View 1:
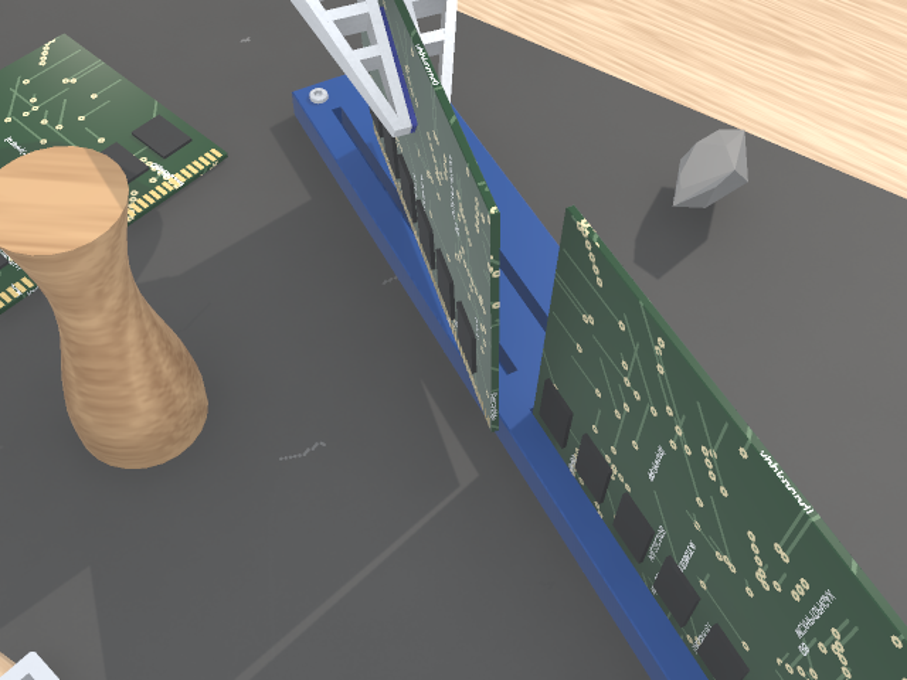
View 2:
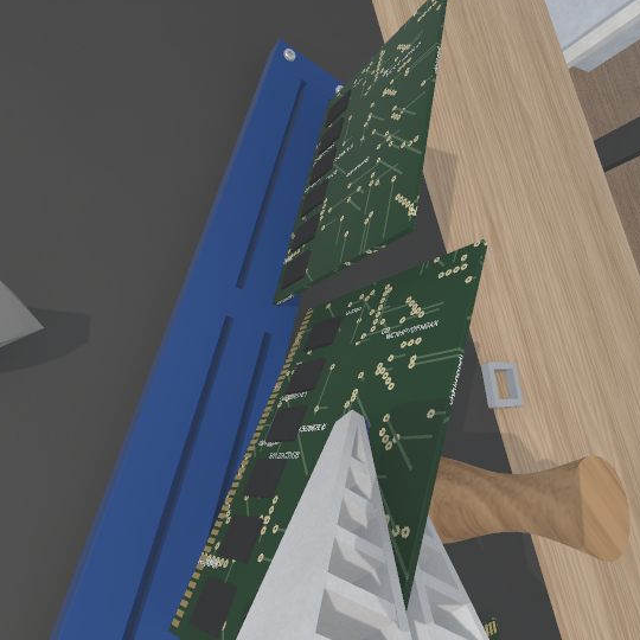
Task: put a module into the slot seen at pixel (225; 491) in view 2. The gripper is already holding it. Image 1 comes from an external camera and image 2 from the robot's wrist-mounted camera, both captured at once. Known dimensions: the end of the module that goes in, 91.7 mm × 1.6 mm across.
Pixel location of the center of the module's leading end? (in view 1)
(430, 266)

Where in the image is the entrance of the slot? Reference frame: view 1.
(416, 228)

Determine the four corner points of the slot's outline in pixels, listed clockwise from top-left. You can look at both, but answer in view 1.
(333, 112), (342, 109), (515, 366), (504, 370)

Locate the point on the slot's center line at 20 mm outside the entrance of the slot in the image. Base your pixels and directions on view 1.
(415, 169)

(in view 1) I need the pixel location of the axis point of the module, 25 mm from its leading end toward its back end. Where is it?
(424, 193)

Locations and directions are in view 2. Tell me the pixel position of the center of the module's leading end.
(252, 443)

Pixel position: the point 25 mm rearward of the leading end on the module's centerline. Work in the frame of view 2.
(302, 440)

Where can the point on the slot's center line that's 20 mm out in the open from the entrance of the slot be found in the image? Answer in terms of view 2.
(258, 493)

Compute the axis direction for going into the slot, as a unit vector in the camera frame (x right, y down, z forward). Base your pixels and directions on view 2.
[-0.55, 0.29, 0.78]

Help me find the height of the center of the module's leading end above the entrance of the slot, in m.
0.0021

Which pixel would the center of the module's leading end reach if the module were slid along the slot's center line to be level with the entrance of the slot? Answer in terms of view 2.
(249, 444)

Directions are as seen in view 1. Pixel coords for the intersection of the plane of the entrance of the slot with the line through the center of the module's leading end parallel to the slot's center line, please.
(429, 271)

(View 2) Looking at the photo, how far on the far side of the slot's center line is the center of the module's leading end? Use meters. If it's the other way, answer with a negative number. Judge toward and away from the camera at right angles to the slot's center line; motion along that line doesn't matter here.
+0.0065

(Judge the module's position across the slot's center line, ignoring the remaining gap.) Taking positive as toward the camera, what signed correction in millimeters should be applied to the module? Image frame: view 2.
+6.5 mm

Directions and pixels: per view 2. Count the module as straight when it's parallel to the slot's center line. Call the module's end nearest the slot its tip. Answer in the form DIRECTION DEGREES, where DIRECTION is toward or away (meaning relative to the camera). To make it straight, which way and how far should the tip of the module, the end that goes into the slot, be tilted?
away 3

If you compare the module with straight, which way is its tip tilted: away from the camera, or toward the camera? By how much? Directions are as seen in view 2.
Toward the camera, 3 degrees

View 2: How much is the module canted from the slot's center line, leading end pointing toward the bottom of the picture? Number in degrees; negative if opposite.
-1

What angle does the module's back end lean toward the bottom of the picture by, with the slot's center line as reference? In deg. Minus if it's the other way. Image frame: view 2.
+1

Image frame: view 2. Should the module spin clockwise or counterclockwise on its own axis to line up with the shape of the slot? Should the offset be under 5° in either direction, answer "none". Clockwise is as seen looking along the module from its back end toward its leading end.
Counterclockwise

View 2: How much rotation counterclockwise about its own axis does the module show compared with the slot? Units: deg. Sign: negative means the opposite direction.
-10
